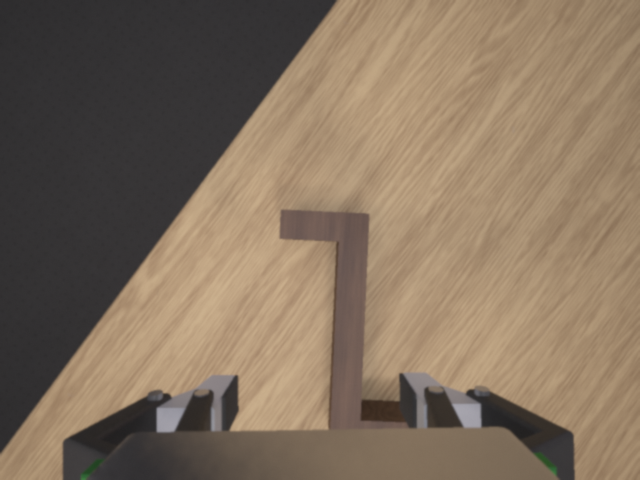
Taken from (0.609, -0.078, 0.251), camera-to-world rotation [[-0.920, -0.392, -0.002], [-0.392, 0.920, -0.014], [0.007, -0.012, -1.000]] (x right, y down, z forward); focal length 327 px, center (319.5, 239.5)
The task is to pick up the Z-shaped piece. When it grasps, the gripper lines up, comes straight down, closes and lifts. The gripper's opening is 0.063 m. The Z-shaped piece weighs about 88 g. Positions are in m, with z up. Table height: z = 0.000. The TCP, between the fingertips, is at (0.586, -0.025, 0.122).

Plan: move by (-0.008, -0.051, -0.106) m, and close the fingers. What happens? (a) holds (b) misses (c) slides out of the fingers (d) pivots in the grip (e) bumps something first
a

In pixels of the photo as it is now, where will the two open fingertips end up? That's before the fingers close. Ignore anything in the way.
(312, 263) and (399, 262)

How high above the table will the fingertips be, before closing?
0.016 m
